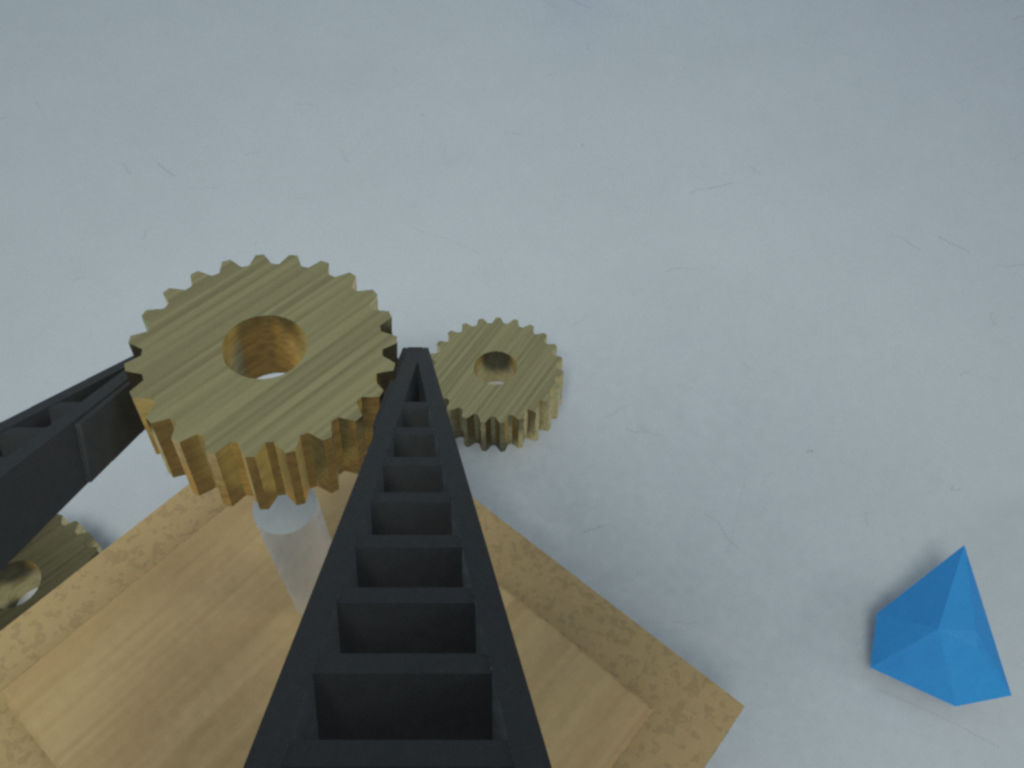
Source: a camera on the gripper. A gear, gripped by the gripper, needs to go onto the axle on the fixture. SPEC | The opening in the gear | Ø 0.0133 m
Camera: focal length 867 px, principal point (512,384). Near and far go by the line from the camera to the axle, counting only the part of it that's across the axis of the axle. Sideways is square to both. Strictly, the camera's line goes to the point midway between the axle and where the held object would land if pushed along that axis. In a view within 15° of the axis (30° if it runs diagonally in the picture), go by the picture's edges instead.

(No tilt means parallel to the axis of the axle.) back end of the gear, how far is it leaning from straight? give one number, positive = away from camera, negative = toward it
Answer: -2°
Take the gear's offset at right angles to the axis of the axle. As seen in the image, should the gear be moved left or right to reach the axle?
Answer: Left
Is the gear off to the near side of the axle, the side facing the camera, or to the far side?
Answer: far
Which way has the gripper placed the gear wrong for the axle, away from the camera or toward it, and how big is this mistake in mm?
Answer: Away from the camera, 3.1 mm.
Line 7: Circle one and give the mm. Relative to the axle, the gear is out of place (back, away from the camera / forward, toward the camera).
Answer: Back, away from the camera, 3.1 mm
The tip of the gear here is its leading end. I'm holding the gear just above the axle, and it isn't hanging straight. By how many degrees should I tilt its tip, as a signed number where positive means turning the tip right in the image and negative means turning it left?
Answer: 4°
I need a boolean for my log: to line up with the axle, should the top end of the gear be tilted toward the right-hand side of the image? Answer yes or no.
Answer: no
